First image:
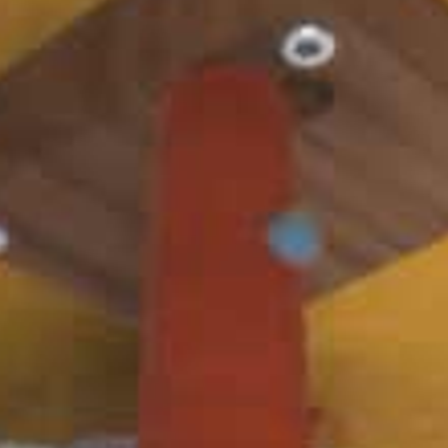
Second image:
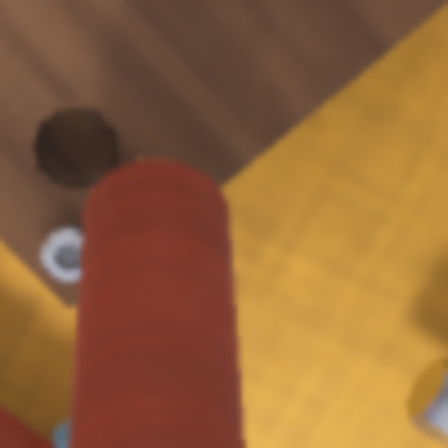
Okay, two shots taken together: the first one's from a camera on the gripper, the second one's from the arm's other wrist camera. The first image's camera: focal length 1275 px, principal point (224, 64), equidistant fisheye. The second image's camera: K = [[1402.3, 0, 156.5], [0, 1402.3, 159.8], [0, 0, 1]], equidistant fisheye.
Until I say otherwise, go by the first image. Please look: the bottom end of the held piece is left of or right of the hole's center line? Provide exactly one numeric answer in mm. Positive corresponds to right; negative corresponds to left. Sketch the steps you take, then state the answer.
Tip at (224, 91), hole at (295, 101)
Gap along the axis ≈ 1.2 mm
Pushed straight in, it lands at (223, 83)
Its miss has a component of 70.2 px left
Scale that way ≈ 8.01 px/mm
Offset = 70.2 / 8.01 = 8.8 mm
=> -8.8
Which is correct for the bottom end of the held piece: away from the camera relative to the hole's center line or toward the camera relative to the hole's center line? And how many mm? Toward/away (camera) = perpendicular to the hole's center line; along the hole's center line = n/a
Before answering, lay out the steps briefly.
The first image: tip at (224, 91), hole at (295, 101)
The second image: tip at (156, 188), hole at (76, 149)
Let g be the gap along the axis, d the offset away from the first image's camera, and s the offset to the right in the first image
s ≈ -8.8 mm
In the first image it looks -2.2 mm out along the axis: 0.78 g + 0.63 d + 0.02 s = -2.2
In the second image it looks 1.8 mm out along the axis: 0.35 g - 0.88 d + 0.31 s = 1.8
Solving: g = 1.2 mm, d = -4.7 mm
=> 4.7 mm toward
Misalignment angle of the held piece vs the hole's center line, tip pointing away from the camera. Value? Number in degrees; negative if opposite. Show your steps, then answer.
If it were straight, the held piece would be seen about 50° from end-on
It's seen about 36° from end-on
Its back end leans 50 - 36 = 14° toward the camera, so its tip points away from the camera
=> 14
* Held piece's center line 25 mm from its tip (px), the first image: (224, 227)
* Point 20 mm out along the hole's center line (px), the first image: (307, 234)
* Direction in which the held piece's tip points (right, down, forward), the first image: [0.00, -0.57, 0.82]
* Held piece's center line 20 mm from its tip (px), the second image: (156, 305)
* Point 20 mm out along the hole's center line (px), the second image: (57, 217)
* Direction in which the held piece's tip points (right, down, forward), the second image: [0.00, -0.57, 0.82]
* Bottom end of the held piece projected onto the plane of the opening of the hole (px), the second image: (157, 184)
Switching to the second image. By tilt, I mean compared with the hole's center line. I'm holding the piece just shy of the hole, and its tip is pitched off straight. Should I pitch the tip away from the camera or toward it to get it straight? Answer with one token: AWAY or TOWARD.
AWAY
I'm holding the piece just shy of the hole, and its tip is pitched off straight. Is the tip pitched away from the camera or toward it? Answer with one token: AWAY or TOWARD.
TOWARD
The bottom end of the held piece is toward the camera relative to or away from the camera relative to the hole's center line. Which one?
Away
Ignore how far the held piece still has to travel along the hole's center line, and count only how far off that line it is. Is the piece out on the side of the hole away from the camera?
Yes
